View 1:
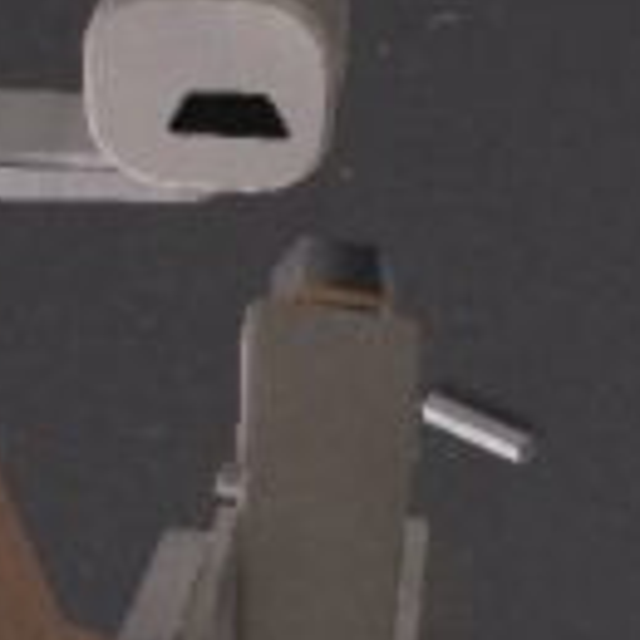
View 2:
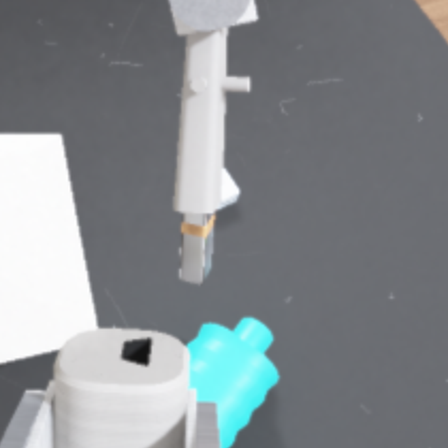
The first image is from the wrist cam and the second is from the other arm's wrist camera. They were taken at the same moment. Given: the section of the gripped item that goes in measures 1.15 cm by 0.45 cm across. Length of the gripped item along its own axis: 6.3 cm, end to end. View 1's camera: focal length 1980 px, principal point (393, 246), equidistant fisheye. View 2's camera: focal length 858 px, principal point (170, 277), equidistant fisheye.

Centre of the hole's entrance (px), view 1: (228, 114)
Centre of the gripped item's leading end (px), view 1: (338, 260)
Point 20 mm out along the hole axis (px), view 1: (197, 226)
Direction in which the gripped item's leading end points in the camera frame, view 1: [0.01, -0.54, 0.84]
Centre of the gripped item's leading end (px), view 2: (194, 275)
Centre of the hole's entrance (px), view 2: (136, 350)
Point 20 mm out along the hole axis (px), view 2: (140, 235)
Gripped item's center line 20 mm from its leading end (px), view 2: (200, 162)
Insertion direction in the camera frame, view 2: [-0.05, 0.94, 0.33]
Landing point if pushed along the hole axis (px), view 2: (191, 327)
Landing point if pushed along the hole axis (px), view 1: (347, 203)
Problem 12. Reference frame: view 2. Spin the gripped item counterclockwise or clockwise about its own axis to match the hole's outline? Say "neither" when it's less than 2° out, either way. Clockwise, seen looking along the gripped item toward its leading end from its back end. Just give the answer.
Counterclockwise
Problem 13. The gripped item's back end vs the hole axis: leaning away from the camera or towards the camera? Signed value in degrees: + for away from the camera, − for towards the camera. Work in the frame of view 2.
3
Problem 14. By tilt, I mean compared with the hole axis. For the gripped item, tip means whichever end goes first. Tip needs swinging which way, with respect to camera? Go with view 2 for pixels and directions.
Away from the camera.
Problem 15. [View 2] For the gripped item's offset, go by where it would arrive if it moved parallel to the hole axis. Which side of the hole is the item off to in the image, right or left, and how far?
Right, 9.3 mm
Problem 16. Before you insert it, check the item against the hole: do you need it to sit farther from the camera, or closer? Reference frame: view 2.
Closer
